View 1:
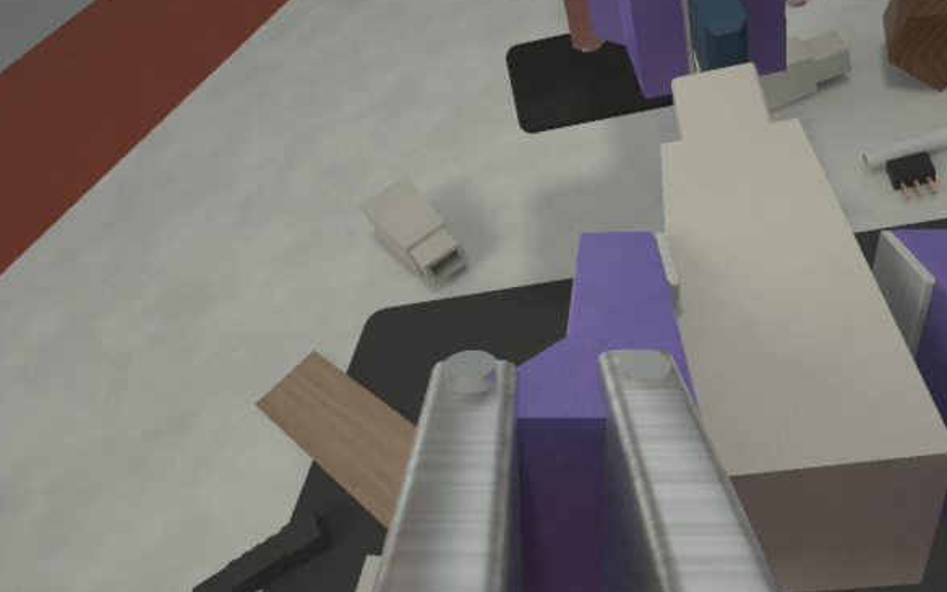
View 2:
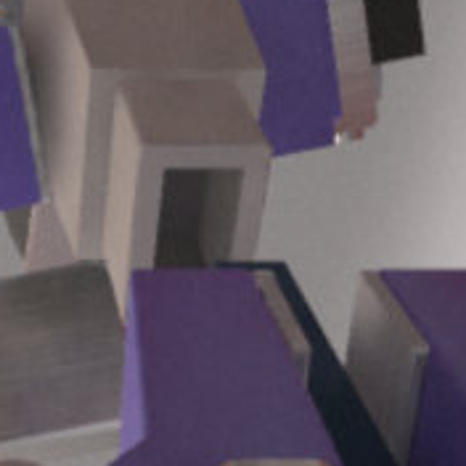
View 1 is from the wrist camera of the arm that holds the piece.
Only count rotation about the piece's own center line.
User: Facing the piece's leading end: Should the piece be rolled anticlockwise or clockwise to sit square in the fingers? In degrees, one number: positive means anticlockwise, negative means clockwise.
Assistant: 12.7
